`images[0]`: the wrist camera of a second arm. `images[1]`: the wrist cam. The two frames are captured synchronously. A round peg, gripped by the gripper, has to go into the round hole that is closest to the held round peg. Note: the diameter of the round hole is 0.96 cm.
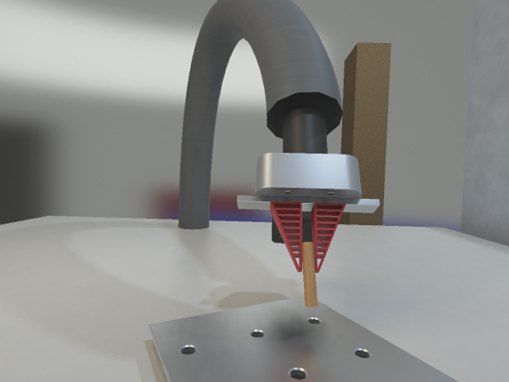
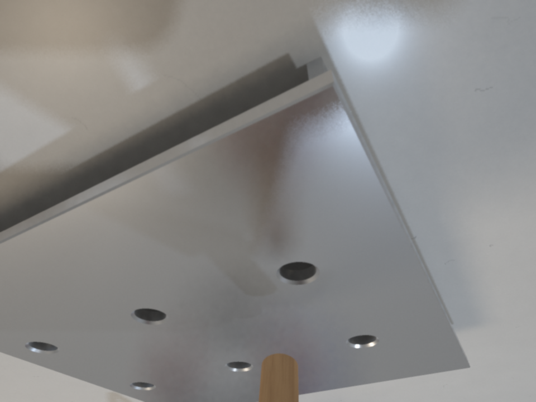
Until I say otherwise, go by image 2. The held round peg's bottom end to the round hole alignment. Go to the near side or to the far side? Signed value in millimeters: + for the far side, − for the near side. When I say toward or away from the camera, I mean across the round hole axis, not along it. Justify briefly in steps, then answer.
Image 2: tip at (279, 365), round hole at (298, 273)
Image 1: tip at (311, 306), round hole at (314, 320)
Let g be the gap along the axis, d the offset away from image 2's camera, and s the offset to the right in image 2
s ≈ -5.6 mm
In image 2 it looks 22.7 mm out along the axis: 0.85 g + 0.52 d + 0.02 s = 22.7
In image 1 it looks 9.6 mm out along the axis: 0.91 g - 0.4 d + 0.09 s = 9.6
Solving: g = 17.7 mm, d = 15.0 mm
Answer: -15.0
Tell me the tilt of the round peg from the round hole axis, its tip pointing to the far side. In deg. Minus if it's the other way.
21
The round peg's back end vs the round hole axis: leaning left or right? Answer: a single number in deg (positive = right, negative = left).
-2
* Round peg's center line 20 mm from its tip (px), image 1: (309, 278)
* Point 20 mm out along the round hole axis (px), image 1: (314, 295)
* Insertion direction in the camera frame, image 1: [-0.03, 1.00, 0.05]
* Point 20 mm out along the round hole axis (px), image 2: (302, 352)
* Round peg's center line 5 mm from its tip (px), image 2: (279, 382)
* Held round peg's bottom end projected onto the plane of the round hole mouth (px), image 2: (278, 301)
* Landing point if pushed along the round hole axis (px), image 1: (310, 329)
